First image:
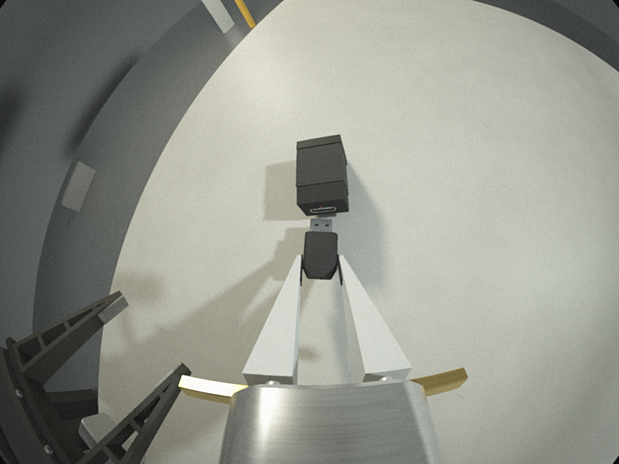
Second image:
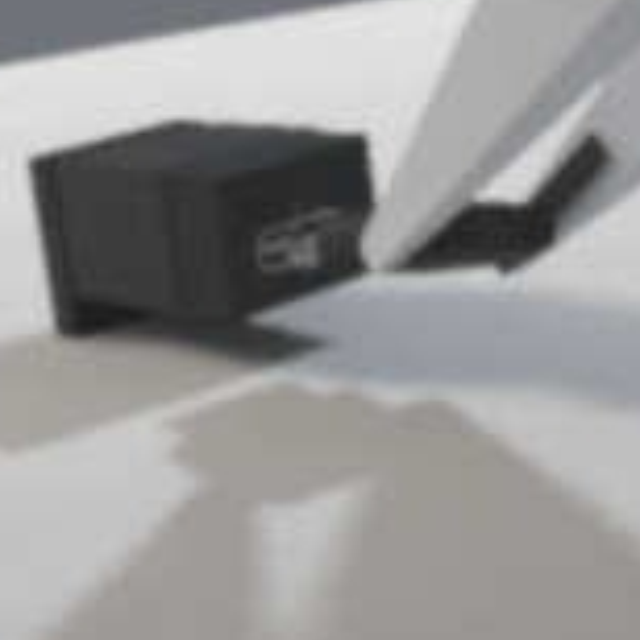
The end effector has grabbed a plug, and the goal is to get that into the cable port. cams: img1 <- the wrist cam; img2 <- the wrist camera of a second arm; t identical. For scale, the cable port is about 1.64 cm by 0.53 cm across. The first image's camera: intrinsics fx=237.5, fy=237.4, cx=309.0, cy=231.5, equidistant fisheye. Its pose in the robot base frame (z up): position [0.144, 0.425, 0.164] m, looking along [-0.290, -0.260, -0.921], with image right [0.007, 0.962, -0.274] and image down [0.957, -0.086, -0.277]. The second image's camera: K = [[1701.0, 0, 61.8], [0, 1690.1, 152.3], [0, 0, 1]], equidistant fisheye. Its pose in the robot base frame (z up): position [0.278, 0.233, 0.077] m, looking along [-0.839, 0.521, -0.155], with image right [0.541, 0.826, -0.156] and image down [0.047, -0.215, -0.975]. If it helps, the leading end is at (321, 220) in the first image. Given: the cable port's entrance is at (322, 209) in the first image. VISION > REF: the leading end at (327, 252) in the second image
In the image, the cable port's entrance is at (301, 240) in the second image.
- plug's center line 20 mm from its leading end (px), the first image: (320, 247)
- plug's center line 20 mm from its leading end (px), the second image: (415, 240)
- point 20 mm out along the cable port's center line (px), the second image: (392, 252)
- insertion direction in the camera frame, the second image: [-0.54, -0.05, 0.84]
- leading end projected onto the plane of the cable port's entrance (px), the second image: (296, 248)
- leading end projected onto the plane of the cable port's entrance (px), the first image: (321, 210)
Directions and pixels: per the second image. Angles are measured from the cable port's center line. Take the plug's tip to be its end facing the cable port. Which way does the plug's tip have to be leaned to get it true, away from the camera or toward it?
Toward
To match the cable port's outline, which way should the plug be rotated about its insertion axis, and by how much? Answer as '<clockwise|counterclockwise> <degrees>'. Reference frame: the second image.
counterclockwise 15
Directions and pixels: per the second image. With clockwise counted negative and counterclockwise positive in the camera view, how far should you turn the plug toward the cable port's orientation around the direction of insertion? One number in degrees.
+15°
